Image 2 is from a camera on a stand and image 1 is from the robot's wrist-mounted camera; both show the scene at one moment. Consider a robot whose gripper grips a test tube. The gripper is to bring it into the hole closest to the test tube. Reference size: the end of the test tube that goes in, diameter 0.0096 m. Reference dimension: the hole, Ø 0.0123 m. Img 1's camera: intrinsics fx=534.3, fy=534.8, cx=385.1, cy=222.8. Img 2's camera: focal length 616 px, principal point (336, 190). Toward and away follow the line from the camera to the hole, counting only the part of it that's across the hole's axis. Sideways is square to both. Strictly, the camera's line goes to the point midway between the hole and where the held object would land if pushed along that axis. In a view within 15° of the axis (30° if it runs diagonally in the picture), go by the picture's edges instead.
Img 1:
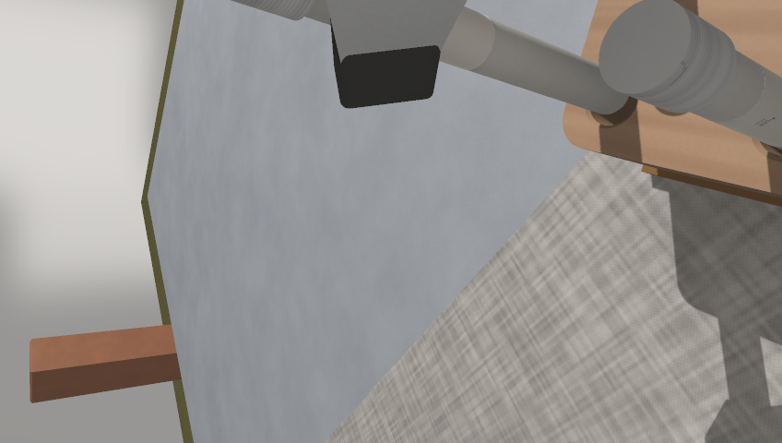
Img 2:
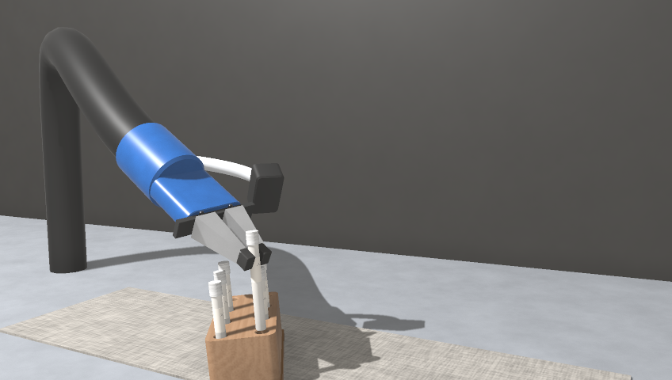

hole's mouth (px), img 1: (611, 98)
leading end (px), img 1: (611, 94)
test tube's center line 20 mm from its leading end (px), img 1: (559, 74)
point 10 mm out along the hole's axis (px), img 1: (585, 89)
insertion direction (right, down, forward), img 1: [0.81, 0.08, 0.58]
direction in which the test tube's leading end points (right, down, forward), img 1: [0.80, 0.06, 0.60]
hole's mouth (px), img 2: (262, 331)
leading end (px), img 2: (261, 329)
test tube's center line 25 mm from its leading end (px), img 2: (258, 302)
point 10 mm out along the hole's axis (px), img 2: (260, 320)
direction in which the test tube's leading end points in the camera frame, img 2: [0.08, 0.99, 0.09]
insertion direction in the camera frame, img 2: [0.09, 0.99, 0.13]
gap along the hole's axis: 2 mm
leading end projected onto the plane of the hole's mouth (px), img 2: (261, 331)
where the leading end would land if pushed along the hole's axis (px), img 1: (615, 95)
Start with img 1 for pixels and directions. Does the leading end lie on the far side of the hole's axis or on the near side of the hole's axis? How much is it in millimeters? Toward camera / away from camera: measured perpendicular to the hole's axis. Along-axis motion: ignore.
1 mm to the near side
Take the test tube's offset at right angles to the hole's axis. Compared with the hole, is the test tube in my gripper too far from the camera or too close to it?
It's too close to the camera.
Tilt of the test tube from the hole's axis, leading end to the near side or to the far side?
far side
